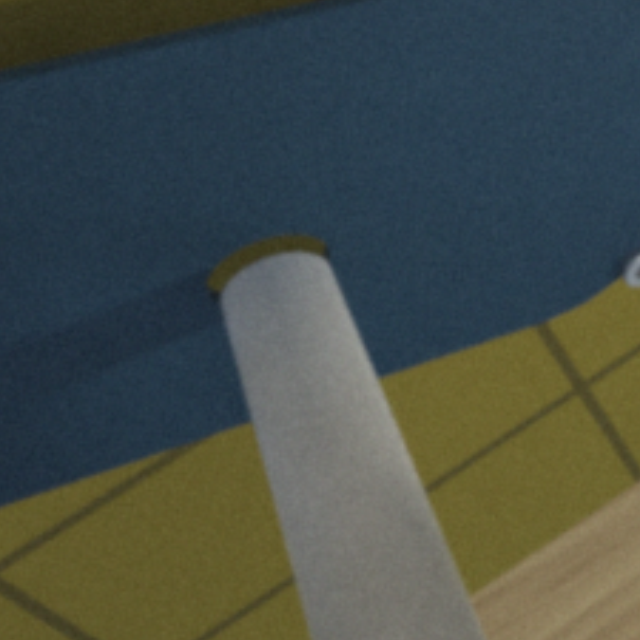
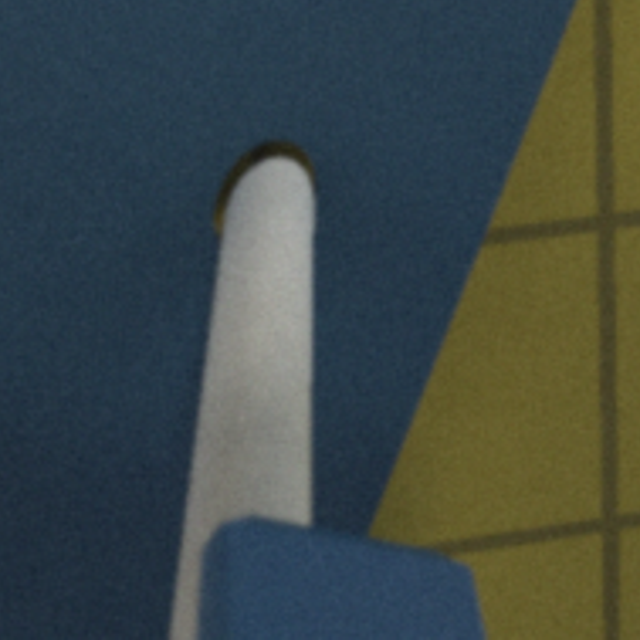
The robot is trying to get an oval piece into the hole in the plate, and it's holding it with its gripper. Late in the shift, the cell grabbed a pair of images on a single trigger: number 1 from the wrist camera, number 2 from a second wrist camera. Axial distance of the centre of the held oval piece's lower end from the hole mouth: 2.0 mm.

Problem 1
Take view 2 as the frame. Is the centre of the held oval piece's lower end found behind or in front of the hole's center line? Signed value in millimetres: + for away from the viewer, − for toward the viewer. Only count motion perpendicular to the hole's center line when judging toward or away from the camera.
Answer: -0.2
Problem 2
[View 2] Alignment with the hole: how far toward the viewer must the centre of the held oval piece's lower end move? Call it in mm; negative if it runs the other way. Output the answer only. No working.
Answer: -0.2
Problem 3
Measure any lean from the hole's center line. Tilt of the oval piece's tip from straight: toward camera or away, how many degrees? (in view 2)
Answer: Away, 5°
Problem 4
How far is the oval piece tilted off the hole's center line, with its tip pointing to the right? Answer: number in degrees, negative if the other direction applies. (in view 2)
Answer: +8
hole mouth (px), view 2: [265, 202]
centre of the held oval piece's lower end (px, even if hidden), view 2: [268, 211]
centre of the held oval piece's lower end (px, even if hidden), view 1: [275, 283]
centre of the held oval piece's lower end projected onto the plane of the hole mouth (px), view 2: [266, 200]
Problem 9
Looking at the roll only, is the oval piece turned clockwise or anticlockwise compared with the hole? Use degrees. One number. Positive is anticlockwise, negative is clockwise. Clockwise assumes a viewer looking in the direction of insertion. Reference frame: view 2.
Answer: 0
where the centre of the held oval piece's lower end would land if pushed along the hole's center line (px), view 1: [271, 271]
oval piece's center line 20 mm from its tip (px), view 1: [317, 404]
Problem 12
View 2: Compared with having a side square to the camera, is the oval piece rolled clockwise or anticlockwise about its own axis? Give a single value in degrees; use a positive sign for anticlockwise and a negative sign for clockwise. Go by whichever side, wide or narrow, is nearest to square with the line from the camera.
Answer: -16
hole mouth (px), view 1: [269, 271]
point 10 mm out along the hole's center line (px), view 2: [276, 260]
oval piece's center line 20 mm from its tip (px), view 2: [260, 329]
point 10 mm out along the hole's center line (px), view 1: [289, 337]
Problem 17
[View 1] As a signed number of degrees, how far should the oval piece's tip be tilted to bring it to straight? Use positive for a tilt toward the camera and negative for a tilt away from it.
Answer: +9°
